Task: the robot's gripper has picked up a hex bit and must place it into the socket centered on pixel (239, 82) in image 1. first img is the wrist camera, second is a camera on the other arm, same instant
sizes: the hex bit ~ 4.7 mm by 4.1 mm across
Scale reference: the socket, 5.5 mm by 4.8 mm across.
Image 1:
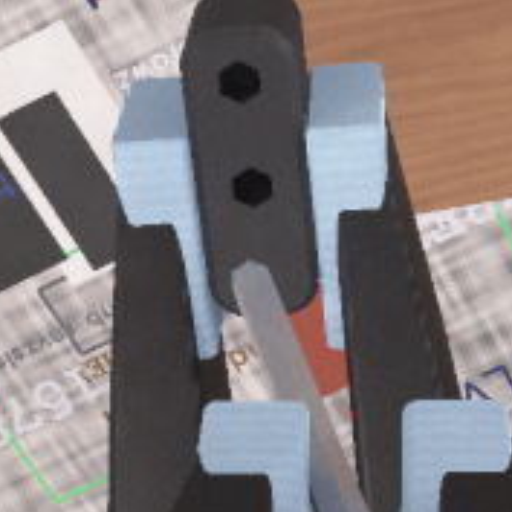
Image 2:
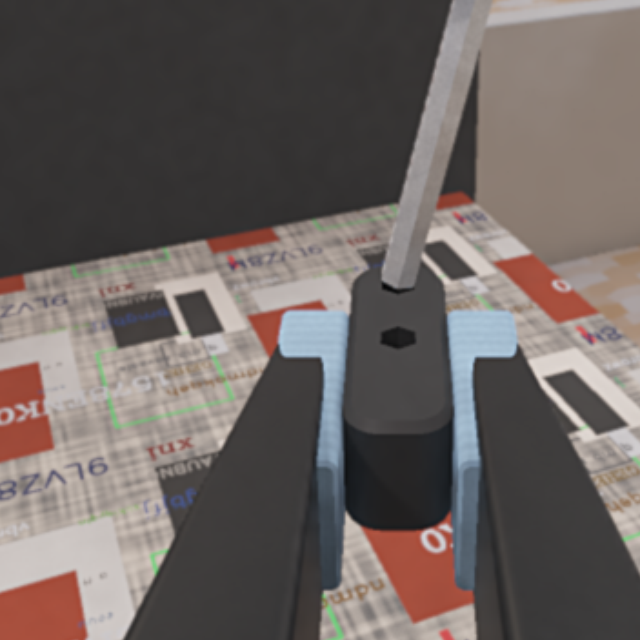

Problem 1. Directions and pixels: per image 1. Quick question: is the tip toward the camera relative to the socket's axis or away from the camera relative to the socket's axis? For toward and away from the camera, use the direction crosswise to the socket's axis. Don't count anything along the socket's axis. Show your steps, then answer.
Image 1: tip at (249, 277), socket at (239, 82)
Image 2: tip at (397, 280), socket at (398, 284)
Let g be the gap along the axis, d the offset away from image 1's camera, and s the offset to the right in image 1
s ≈ 4.6 mm
In image 1 it looks 21.8 mm out along the axis: 0.37 g + 0.93 d - 0.03 s = 21.8
In image 2 it looks 0.5 mm out along the axis: 0.86 g - 0.5 d - 0.13 s = 0.5
Solving: g = 12.2 mm, d = 18.7 mm
Answer: Away
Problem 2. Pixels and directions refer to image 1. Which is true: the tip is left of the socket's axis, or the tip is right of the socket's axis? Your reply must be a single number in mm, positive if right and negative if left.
+4.6
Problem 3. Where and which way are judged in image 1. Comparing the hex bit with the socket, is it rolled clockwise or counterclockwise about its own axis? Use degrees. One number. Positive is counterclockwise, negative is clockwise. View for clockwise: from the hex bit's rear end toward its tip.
-2
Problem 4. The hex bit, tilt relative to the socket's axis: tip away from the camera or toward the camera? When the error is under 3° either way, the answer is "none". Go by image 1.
Away
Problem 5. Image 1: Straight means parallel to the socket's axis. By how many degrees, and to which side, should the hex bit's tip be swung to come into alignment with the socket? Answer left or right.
13 degrees, right
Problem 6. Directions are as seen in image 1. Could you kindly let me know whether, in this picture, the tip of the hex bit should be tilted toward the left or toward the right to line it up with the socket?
The tip should be tilted toward the right.
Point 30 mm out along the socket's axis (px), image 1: (219, 192)
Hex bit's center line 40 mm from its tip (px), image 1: (322, 465)
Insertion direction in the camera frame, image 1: [-0.01, -0.40, 0.92]
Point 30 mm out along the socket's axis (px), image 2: (398, 92)
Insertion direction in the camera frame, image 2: [0.00, 0.92, 0.39]
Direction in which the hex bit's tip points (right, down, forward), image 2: [-0.23, 0.90, 0.37]
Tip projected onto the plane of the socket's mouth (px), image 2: (397, 362)
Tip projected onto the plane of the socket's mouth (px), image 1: (256, 229)
